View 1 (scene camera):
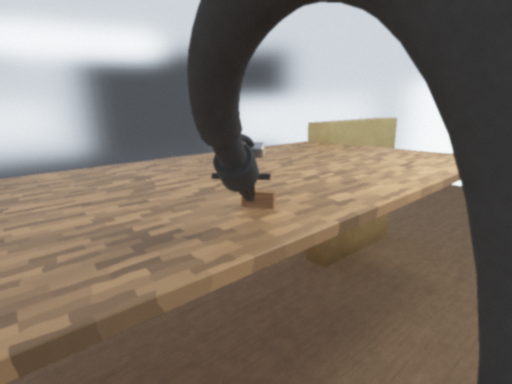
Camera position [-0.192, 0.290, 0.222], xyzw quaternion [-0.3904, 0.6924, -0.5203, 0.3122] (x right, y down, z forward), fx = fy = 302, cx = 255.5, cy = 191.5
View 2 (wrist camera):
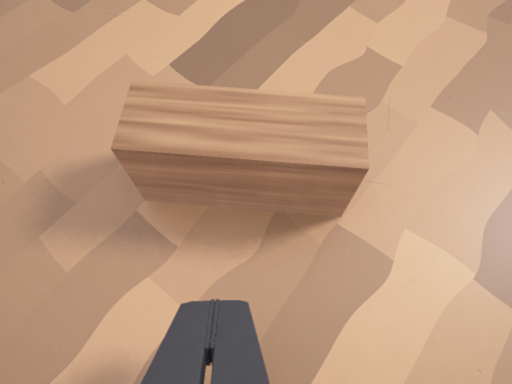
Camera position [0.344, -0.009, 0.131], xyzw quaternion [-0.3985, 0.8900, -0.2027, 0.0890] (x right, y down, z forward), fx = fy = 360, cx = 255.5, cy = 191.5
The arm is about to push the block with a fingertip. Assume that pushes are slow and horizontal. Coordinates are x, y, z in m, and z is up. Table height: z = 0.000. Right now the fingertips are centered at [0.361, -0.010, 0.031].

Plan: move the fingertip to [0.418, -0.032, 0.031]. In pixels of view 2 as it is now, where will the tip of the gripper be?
[157, 129]

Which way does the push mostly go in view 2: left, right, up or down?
up

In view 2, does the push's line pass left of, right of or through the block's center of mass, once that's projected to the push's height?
Left of it

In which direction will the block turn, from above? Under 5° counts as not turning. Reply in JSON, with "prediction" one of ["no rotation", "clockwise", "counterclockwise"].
{"prediction": "clockwise"}

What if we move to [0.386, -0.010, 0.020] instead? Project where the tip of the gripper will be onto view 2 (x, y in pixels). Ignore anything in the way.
[168, 250]

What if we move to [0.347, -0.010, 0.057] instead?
[249, 345]
